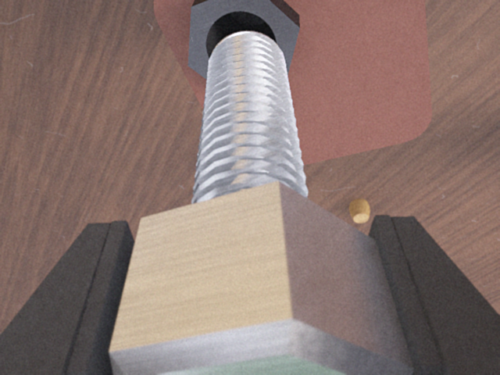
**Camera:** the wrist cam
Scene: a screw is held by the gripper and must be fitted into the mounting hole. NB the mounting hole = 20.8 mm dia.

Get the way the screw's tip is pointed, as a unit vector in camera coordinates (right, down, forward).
[-0.01, -0.71, 0.70]
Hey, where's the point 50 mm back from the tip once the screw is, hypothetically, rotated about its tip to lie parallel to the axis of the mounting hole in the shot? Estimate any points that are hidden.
x=222, y=213
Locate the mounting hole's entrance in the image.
x=241, y=47
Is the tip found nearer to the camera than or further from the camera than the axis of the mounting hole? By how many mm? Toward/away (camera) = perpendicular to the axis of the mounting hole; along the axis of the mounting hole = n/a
nearer, 3.5 mm
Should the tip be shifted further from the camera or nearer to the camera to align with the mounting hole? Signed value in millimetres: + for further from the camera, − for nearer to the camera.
3.5
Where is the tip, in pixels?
x=247, y=67
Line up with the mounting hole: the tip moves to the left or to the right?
left
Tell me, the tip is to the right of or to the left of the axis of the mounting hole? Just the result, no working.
right
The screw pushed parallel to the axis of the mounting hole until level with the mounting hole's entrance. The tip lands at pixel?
x=252, y=38
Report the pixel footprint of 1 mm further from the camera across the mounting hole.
3.3
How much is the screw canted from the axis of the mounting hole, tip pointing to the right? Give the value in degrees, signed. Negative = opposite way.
-5
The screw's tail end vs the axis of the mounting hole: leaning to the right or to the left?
right
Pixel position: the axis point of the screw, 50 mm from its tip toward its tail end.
x=250, y=215
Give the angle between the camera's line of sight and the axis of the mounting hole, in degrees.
25°
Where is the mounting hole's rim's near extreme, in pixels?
x=247, y=12
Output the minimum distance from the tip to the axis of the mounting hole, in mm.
4.3 mm
